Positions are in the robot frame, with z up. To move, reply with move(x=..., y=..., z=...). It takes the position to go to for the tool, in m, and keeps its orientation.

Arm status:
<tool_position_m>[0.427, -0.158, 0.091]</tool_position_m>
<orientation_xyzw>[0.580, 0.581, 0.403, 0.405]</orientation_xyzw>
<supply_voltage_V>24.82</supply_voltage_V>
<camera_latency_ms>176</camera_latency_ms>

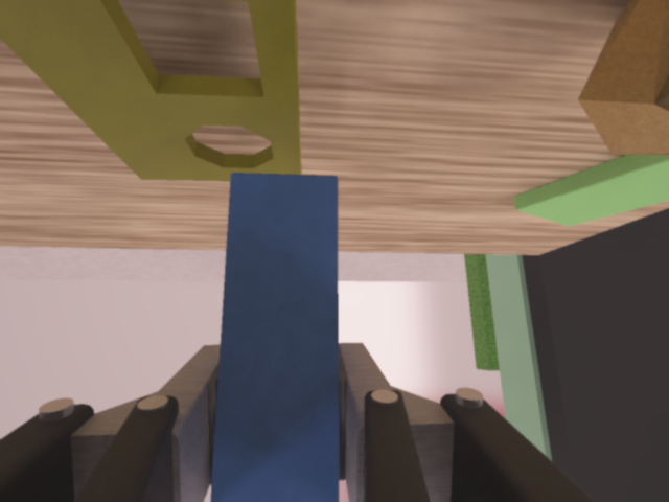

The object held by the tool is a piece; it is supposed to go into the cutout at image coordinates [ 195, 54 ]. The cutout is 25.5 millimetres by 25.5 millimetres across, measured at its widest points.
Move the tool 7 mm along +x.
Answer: move(x=0.434, y=-0.158, z=0.091)

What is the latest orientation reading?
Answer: [0.580, 0.581, 0.403, 0.405]

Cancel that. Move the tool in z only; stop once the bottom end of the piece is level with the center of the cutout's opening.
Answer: move(x=0.427, y=-0.158, z=0.073)
